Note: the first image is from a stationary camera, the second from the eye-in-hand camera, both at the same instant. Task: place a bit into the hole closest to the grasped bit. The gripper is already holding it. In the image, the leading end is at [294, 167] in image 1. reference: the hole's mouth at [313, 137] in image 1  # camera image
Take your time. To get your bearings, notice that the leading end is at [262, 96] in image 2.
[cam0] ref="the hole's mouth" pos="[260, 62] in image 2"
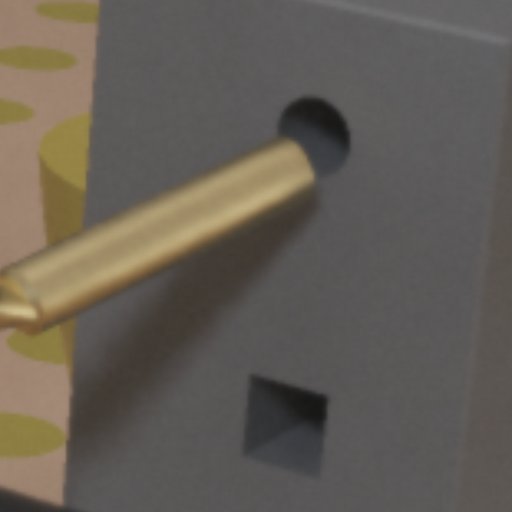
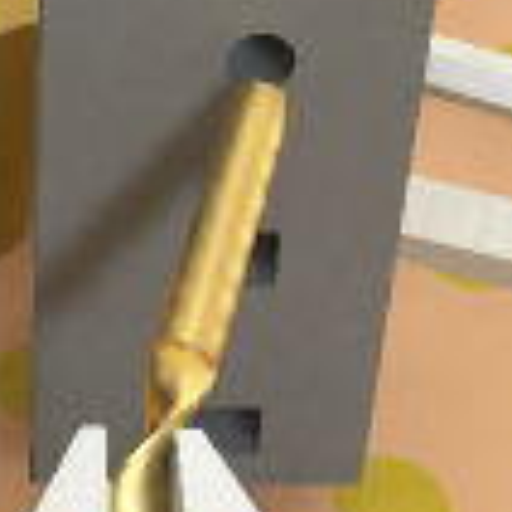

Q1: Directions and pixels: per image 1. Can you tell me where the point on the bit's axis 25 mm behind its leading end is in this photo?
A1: [56, 283]
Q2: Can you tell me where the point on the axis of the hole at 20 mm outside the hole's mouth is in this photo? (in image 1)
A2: [186, 190]
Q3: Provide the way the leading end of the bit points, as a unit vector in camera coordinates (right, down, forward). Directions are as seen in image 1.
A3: [0.77, -0.40, 0.50]
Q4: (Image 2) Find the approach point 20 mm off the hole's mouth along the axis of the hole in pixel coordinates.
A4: [282, 204]
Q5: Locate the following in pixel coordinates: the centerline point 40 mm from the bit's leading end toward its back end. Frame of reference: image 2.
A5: [146, 483]
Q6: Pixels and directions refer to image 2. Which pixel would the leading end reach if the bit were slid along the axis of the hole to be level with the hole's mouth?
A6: [260, 77]
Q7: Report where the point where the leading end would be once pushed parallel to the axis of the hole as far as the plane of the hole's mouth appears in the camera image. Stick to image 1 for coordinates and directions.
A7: [312, 159]
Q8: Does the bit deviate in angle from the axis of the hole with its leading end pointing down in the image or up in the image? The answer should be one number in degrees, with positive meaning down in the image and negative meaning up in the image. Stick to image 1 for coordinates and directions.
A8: -2.4
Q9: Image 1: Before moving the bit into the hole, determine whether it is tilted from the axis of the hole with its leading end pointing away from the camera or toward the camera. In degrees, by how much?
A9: toward, 23.0 degrees
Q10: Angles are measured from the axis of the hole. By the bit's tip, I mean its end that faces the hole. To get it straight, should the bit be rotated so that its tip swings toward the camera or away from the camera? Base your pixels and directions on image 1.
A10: Away from the camera
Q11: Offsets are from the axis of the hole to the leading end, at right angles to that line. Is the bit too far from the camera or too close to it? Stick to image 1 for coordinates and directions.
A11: Too far from the camera, by 1 mm.
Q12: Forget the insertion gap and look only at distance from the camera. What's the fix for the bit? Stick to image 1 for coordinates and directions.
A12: Move it toward the camera.
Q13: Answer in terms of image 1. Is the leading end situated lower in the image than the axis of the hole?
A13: yes
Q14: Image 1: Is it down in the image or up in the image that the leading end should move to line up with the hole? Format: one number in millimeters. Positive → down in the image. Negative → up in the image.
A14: -2
